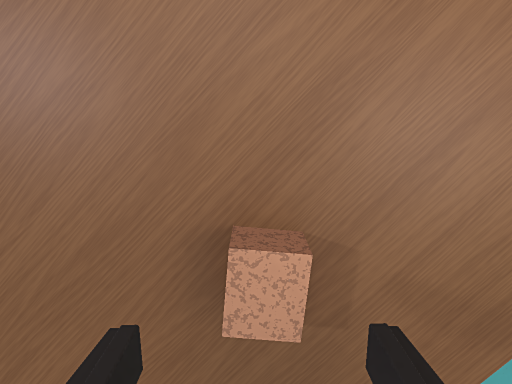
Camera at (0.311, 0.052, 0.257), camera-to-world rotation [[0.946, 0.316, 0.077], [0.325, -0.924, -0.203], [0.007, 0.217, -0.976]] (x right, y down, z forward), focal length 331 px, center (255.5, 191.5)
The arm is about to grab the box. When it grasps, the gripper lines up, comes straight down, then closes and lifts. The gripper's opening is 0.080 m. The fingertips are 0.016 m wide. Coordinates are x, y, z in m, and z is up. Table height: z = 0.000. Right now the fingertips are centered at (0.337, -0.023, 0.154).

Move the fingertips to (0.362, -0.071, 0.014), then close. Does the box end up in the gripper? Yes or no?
Yes
